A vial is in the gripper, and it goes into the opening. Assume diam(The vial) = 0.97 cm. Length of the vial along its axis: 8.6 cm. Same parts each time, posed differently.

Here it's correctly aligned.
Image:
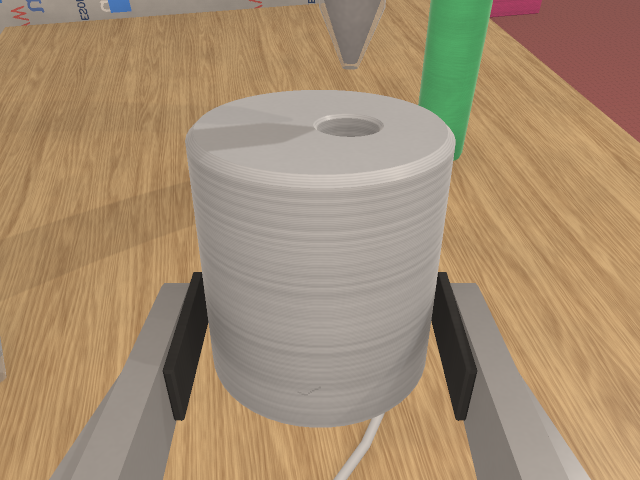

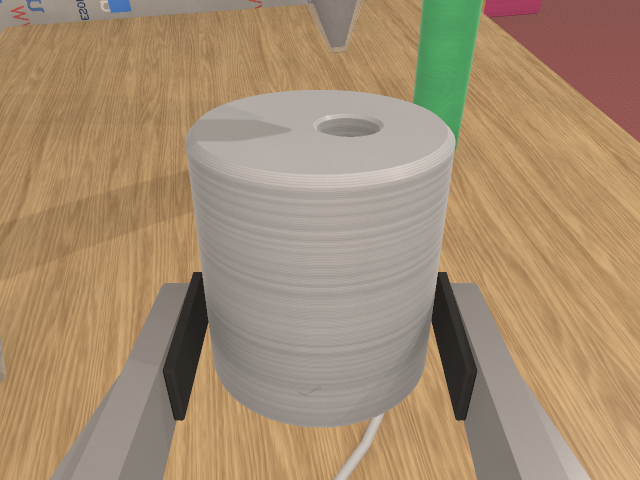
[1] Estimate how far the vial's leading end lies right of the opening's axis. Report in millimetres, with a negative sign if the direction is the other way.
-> -2

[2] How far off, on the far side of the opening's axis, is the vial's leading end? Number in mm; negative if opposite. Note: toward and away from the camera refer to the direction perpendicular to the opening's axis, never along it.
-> 0
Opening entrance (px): [348, 124]
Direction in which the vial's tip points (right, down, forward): [0.07, 0.95, 0.29]

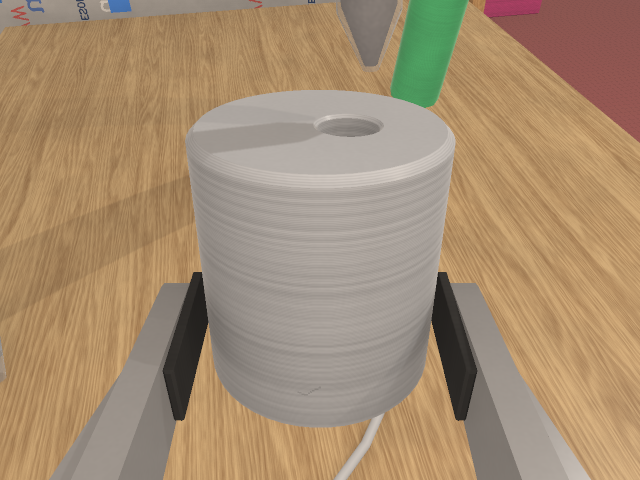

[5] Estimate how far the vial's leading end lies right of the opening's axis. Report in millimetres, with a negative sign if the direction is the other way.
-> 3

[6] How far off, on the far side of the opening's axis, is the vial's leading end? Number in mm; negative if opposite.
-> 1
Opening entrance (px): [348, 124]
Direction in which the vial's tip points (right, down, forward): [0.08, 0.82, 0.56]

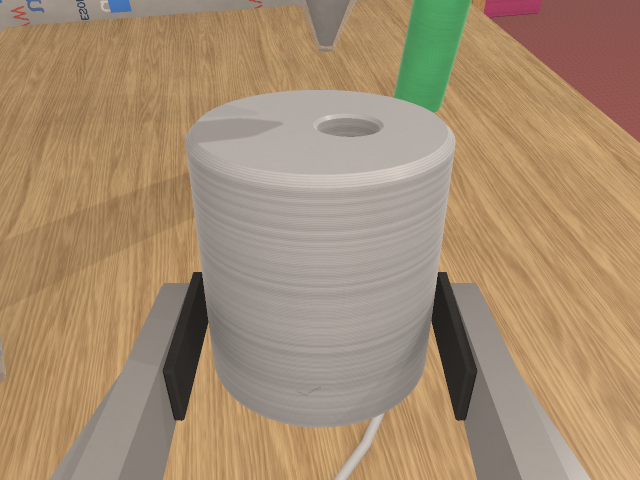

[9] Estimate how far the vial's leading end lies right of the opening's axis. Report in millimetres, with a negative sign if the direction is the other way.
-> -4

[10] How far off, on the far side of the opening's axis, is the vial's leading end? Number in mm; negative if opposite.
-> 3
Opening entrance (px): [348, 124]
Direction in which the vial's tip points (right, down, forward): [-0.03, 0.86, 0.51]
